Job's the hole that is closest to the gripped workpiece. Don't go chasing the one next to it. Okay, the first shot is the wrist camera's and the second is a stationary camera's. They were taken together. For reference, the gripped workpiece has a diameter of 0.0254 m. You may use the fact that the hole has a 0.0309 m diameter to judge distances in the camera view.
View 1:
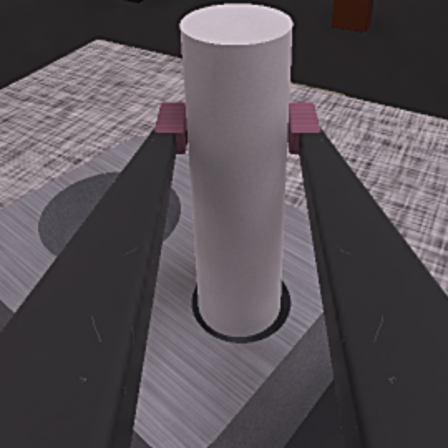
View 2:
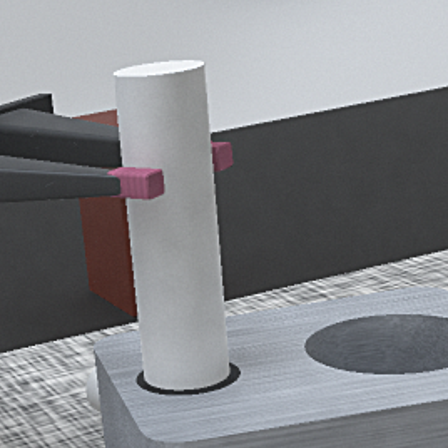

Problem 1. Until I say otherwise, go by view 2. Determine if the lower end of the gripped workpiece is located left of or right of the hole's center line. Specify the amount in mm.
0 mm
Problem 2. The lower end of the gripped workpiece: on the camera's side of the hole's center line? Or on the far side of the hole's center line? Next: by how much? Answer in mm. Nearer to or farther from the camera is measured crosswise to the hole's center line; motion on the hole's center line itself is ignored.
Far side, 1 mm
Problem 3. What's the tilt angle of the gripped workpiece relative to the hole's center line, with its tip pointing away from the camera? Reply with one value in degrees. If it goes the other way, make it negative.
0
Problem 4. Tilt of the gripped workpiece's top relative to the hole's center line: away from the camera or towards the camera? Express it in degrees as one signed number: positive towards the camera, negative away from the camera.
0
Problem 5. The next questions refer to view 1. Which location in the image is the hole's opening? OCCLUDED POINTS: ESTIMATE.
[241, 300]
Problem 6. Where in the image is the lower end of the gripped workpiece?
[239, 301]
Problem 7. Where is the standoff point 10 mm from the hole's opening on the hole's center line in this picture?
[241, 277]
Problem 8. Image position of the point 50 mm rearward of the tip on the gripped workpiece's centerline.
[238, 171]
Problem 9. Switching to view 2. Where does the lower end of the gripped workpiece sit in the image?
[186, 374]
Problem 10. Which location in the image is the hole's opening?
[187, 375]
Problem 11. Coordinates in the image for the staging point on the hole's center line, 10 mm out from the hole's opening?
[184, 344]
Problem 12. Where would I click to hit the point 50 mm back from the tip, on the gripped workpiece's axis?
[171, 212]
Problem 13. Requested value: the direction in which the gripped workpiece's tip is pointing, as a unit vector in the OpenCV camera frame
[0.13, 0.95, 0.28]
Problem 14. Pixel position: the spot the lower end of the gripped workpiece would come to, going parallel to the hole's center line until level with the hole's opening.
[186, 374]
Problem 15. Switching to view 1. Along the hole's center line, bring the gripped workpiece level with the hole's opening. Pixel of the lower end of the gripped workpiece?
[239, 302]
